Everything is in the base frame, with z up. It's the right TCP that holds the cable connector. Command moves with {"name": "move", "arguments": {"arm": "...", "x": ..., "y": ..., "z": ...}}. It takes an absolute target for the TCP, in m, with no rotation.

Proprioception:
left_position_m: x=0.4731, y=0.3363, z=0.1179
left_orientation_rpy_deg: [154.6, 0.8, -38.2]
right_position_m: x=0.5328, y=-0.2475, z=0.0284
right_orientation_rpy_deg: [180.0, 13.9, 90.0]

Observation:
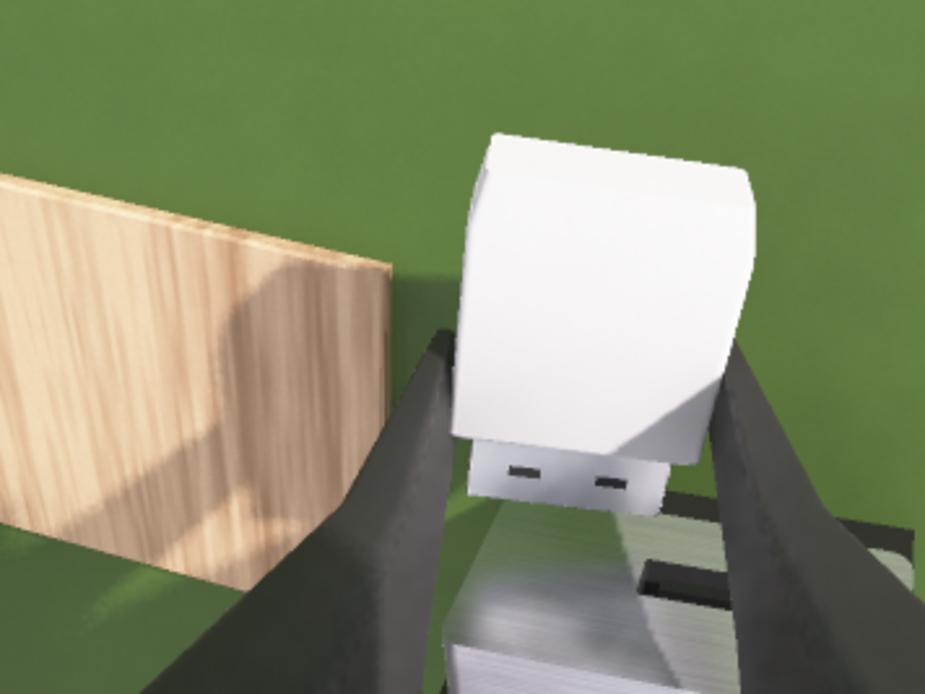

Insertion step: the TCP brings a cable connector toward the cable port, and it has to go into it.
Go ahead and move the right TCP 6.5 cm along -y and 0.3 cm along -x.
{"name": "move", "arguments": {"arm": "right", "x": 0.5298, "y": -0.3125, "z": 0.0284}}
